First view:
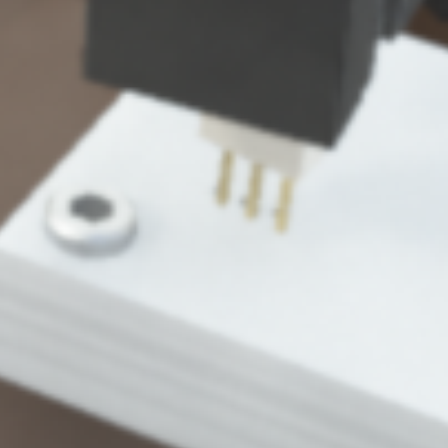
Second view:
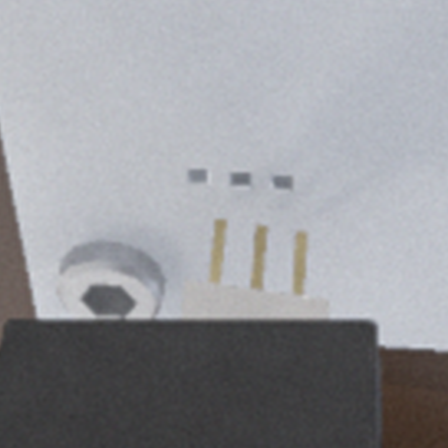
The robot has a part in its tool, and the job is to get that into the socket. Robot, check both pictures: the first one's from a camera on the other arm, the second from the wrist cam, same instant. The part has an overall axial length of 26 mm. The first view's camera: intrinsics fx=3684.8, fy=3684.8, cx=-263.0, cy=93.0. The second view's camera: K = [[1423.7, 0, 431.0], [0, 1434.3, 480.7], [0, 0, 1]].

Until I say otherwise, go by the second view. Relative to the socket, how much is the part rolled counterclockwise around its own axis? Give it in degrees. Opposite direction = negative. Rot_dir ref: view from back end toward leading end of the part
-6
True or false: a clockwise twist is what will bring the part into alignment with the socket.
False
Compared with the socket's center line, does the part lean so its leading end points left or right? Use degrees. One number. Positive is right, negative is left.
0
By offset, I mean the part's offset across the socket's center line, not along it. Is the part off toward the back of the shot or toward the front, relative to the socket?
Toward the back
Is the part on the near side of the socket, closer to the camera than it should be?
No
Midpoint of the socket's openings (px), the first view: [249, 201]
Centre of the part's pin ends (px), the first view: [251, 216]
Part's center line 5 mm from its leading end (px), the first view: [258, 163]
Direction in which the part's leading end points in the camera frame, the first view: [-0.03, 0.81, 0.59]
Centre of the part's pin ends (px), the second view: [261, 229]
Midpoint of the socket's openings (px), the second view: [240, 180]
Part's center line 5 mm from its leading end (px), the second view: [256, 290]
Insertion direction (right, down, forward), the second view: [0.00, -0.84, 0.54]
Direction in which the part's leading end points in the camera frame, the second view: [0.00, -0.84, 0.54]
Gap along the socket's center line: 1.1 mm
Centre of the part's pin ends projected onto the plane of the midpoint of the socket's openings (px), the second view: [262, 216]
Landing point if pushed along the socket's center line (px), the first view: [249, 228]
